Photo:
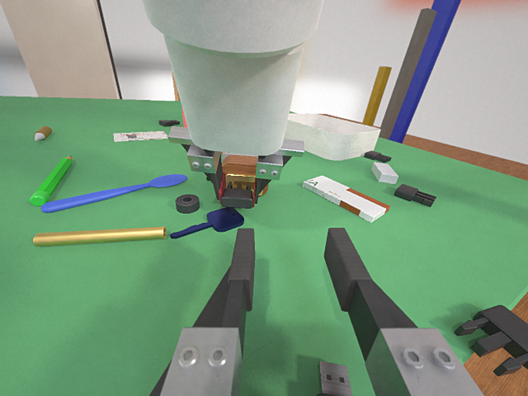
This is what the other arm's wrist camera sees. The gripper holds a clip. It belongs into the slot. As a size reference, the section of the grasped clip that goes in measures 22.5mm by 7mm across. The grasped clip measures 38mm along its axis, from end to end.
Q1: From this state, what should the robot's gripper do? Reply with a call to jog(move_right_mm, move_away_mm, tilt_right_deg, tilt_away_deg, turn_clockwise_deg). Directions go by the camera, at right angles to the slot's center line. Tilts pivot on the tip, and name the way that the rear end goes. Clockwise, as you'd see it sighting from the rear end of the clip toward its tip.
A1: jog(5.1, 0.1, -1, 3, -2)
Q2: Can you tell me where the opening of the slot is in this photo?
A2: (244, 185)
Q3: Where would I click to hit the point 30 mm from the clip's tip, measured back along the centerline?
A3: (237, 199)
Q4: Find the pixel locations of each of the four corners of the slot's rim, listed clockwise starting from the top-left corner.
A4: (233, 180), (256, 182), (256, 189), (232, 188)
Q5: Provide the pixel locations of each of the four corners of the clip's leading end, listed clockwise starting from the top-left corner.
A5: (229, 181), (249, 183), (249, 189), (229, 187)
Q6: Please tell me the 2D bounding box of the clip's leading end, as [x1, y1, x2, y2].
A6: [229, 181, 249, 189]
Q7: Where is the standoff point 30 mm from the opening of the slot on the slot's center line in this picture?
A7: (242, 200)
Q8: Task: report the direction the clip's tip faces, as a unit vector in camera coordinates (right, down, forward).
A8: [-0.04, -0.45, 0.89]
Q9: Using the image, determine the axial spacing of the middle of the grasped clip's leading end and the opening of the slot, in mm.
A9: 2.2 mm
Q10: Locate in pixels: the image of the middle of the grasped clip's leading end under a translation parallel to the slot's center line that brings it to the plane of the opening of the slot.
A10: (239, 184)
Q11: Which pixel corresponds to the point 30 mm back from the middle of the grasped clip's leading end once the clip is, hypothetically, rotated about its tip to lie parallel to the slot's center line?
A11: (236, 200)
